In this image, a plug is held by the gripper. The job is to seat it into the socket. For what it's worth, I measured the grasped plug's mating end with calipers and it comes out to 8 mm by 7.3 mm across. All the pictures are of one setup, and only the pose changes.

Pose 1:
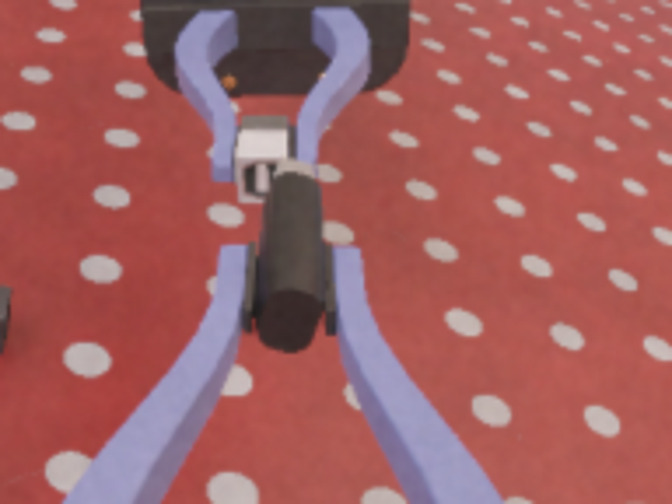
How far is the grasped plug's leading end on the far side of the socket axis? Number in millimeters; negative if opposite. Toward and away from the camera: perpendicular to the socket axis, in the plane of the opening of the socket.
-4.0

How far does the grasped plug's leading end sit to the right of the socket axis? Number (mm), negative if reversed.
+6.4

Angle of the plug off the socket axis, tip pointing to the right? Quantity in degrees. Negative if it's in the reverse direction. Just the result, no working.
0

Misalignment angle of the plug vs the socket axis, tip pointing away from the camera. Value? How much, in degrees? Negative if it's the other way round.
0
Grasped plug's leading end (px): [291, 176]

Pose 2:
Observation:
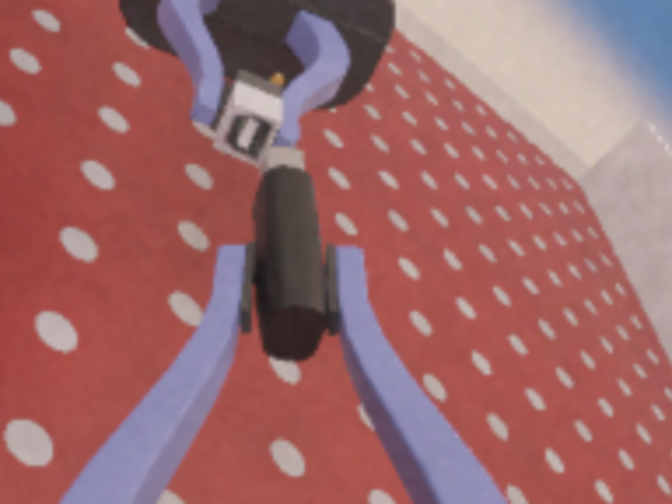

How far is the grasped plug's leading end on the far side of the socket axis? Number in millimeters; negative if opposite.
+4.5

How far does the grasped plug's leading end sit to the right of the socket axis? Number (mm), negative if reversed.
+7.1

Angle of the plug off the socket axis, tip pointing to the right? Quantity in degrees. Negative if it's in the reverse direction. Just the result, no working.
-3

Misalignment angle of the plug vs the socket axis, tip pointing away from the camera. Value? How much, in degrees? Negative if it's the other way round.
-9
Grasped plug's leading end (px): [280, 162]

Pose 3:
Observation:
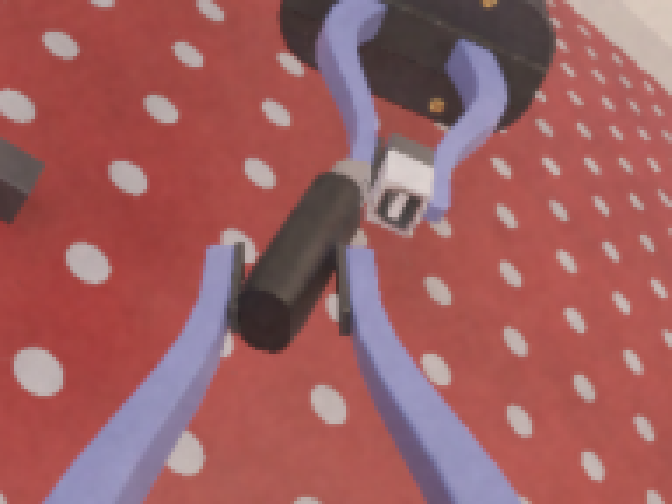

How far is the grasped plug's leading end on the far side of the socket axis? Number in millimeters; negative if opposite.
-6.6

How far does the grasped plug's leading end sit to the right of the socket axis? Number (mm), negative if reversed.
-10.4

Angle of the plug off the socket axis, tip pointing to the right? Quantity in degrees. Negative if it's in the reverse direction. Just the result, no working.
+10

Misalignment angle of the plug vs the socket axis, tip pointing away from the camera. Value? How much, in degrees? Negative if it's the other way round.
-2
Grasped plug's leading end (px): [353, 175]

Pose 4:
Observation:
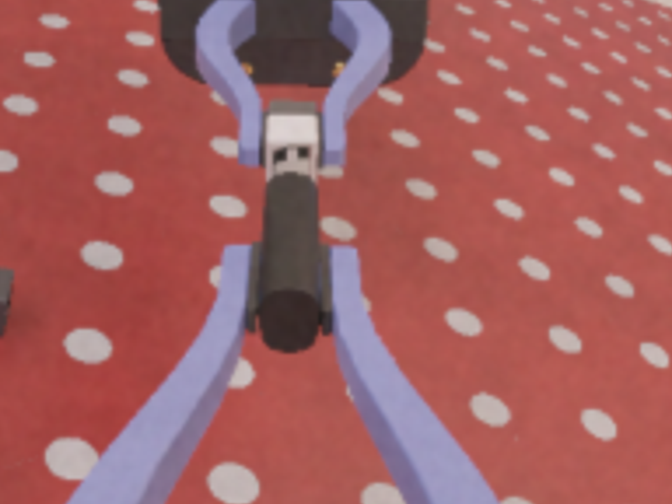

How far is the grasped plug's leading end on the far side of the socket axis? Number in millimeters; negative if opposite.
0.0

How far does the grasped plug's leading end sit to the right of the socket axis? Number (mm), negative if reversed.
0.0

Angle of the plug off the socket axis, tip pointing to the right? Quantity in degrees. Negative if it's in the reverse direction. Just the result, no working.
0

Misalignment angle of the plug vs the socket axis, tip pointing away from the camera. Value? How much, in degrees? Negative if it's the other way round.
0
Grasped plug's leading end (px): [291, 176]

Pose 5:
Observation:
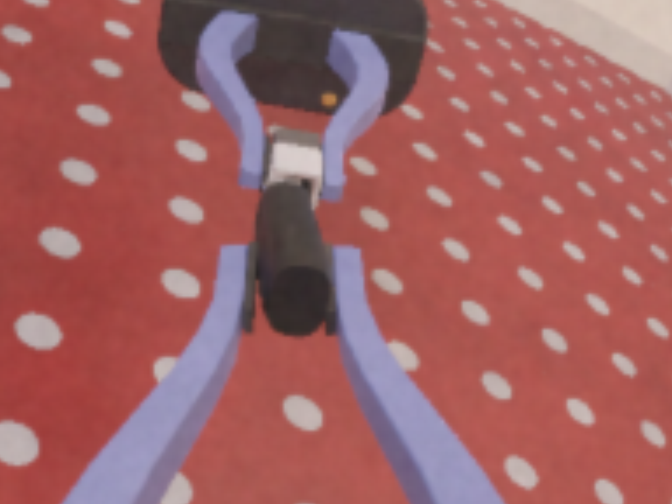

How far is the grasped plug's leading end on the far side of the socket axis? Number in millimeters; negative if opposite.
-3.2

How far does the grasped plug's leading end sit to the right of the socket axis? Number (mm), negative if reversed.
-3.2

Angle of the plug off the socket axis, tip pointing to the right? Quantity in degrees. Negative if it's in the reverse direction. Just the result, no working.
-4

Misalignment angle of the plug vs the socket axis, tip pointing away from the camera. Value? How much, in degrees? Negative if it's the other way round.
+9
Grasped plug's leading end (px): [278, 196]

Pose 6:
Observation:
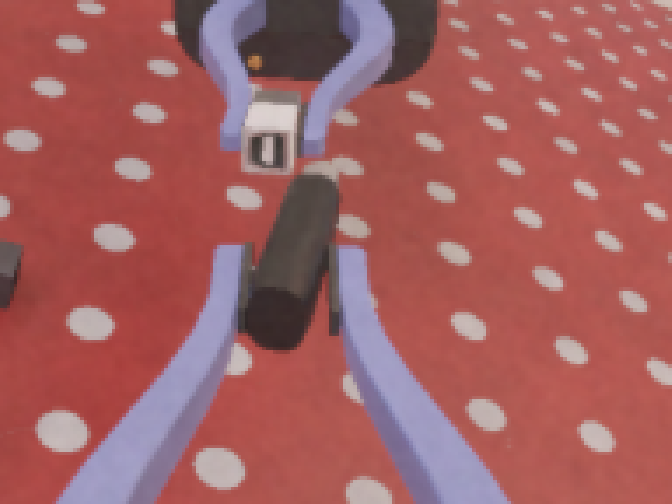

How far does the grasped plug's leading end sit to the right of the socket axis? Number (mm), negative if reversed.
+12.8

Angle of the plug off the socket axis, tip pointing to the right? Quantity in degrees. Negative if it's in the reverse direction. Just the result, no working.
+5
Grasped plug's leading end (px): [322, 177]

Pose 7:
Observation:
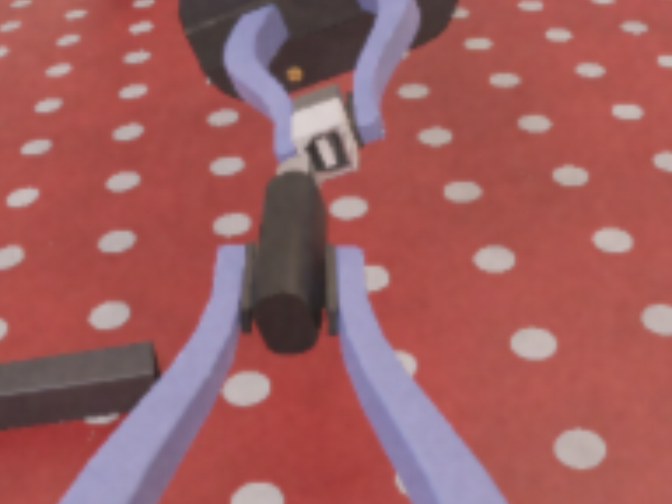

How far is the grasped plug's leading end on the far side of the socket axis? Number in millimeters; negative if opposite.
+3.9

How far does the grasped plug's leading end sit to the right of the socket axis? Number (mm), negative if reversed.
-6.0

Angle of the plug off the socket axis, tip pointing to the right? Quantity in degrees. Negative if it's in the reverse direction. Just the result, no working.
+2

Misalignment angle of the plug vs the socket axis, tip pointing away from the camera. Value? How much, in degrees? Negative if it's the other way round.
-2
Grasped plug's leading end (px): [298, 172]

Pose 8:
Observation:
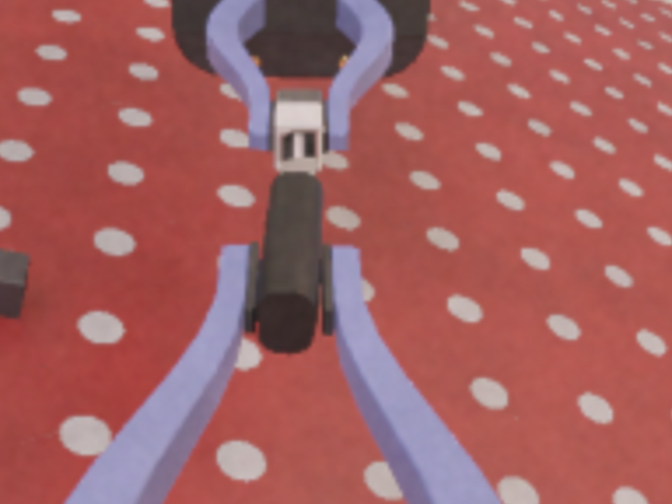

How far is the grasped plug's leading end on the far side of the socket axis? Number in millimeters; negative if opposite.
-3.1

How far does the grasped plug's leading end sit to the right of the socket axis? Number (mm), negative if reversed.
+0.2

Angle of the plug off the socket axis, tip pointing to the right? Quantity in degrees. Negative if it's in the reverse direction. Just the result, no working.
+2

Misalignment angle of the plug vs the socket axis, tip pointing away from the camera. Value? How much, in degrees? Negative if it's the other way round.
-1
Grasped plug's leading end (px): [298, 174]
